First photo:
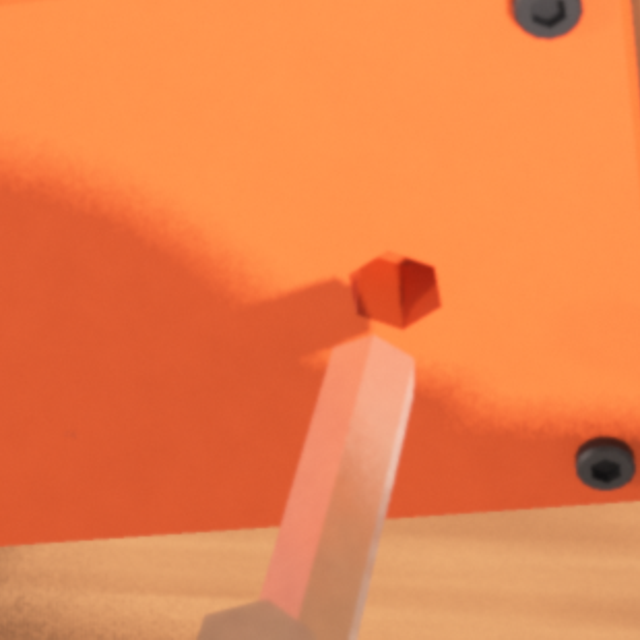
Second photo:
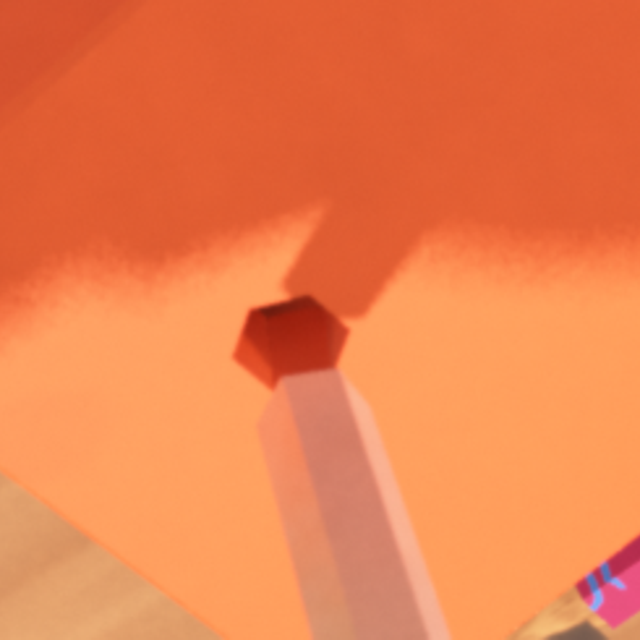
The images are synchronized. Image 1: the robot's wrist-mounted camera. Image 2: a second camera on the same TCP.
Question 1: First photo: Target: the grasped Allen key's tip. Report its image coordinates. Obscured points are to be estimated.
(374,367)
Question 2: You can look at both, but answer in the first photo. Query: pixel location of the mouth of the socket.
(395,290)
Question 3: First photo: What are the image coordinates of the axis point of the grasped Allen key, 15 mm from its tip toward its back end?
(334,519)
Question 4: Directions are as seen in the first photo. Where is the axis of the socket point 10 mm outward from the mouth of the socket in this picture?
(390,377)
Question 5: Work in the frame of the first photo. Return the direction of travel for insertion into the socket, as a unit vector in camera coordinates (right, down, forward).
[0.09, -0.50, 0.86]
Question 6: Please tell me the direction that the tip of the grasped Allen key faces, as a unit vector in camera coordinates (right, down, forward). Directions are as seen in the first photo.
[0.21, -0.51, 0.83]
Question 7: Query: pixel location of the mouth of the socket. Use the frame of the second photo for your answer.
(291,343)
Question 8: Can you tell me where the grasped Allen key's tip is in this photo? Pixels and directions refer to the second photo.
(312,412)
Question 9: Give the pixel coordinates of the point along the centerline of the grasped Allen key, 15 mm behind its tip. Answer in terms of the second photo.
(359,567)
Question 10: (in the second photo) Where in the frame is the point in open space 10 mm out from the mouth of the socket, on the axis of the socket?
(301,446)
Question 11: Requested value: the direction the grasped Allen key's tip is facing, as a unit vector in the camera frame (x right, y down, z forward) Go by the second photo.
[-0.22, -0.34, 0.91]
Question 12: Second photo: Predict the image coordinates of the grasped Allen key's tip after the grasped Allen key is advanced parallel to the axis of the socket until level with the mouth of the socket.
(302,328)
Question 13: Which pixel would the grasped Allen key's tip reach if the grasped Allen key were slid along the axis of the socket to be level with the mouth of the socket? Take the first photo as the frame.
(379,295)
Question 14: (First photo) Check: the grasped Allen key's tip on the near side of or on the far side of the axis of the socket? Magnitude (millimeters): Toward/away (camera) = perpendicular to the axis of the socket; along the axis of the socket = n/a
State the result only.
0.6 mm to the far side
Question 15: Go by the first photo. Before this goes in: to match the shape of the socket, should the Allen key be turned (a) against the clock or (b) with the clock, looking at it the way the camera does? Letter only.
a
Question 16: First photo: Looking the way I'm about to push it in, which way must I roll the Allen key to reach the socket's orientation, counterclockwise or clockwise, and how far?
Counterclockwise, 9.8°.
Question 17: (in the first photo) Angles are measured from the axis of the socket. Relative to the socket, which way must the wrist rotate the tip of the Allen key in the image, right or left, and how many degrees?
Left, 7.2 degrees
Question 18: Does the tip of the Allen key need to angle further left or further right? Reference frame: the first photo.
Further left
